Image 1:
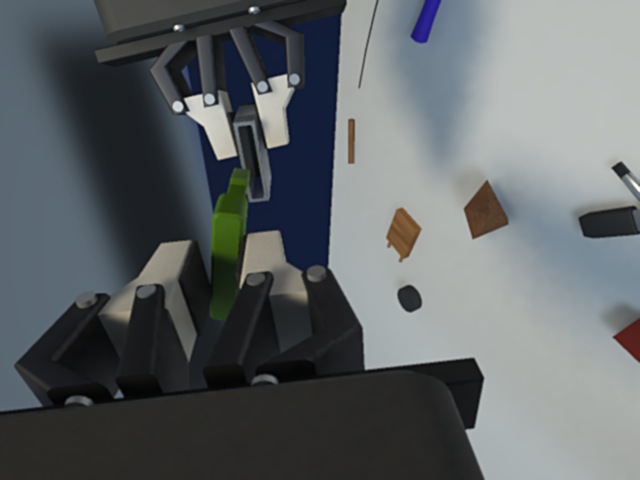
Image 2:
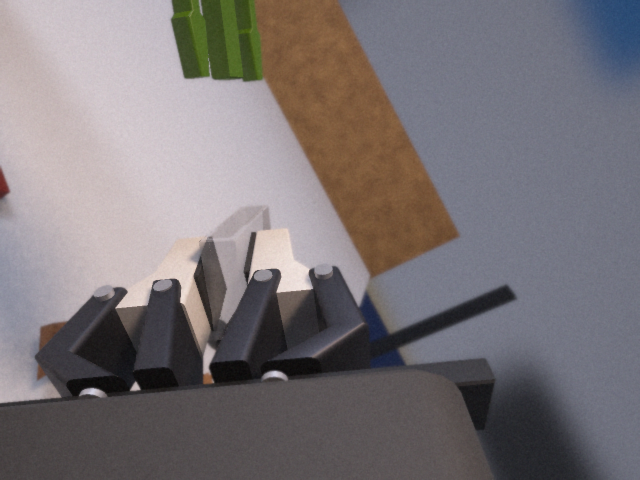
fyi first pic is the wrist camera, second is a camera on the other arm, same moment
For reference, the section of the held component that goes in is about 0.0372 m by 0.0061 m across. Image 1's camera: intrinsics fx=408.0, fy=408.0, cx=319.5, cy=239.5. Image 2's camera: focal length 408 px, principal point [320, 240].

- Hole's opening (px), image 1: [251, 164]
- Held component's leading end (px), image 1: [239, 207]
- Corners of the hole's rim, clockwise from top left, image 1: [237, 126], [251, 124], [265, 198], [251, 199]
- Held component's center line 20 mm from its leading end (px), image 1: [234, 232]
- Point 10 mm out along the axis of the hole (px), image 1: [250, 172]
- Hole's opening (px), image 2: [238, 220]
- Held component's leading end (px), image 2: [228, 79]
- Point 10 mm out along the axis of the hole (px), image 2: [234, 189]
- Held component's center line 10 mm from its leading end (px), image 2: [223, 41]
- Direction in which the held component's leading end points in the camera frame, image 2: [0.07, 0.95, 0.31]
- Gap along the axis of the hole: 41.7 mm
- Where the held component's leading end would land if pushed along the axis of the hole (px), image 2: [246, 218]
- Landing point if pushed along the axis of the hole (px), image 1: [248, 167]
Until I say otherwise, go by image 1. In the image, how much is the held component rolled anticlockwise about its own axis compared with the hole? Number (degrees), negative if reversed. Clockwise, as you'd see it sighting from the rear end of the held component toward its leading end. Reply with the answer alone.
-14.2
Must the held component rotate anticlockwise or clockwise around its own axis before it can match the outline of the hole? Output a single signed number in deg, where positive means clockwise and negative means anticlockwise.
-14.2
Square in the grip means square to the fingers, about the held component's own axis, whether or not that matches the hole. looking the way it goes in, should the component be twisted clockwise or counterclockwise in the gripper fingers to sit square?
counterclockwise
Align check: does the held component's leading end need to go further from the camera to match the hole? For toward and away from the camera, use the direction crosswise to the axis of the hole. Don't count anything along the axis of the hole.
No
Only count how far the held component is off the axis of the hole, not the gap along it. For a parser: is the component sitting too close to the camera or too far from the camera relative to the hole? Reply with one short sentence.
It is too far from the camera.
